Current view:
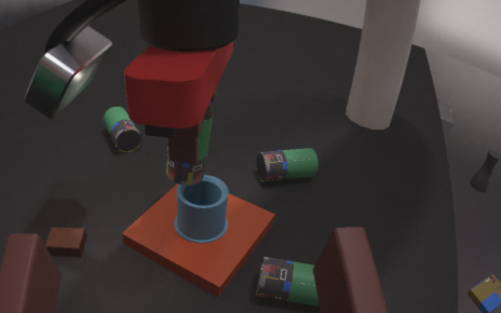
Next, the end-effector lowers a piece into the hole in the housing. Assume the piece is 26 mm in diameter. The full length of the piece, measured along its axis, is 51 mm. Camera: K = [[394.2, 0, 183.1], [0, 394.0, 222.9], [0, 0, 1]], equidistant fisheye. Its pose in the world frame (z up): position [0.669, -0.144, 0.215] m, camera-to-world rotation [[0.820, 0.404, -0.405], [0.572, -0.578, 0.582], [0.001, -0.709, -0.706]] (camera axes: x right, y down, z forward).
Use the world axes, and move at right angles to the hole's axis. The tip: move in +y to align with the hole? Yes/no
No

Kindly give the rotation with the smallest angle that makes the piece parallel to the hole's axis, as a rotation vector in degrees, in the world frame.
[1, -5, 0]

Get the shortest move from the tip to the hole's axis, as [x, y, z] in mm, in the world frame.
[15.9, -2.2, 0.0]

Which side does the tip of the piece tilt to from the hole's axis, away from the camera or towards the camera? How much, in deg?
Away, 1 degree

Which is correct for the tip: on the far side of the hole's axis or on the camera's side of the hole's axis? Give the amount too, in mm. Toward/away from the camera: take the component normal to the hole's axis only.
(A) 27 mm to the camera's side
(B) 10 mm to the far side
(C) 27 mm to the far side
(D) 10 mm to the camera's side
B

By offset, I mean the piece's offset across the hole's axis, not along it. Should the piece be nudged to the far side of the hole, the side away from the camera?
No

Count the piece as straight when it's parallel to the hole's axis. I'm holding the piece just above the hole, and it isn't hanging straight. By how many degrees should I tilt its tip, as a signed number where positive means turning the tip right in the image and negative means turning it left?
5°

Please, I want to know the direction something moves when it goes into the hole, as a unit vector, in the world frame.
[0.00, 0.00, -1.00]
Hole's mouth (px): [202, 190]
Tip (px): [185, 173]
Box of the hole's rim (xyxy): [183, 178, 221, 203]
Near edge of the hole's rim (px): [202, 203]
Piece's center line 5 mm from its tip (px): [185, 167]
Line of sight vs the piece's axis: 51 degrees
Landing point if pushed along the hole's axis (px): [185, 180]
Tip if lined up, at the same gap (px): [202, 183]
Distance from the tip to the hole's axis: 16 mm
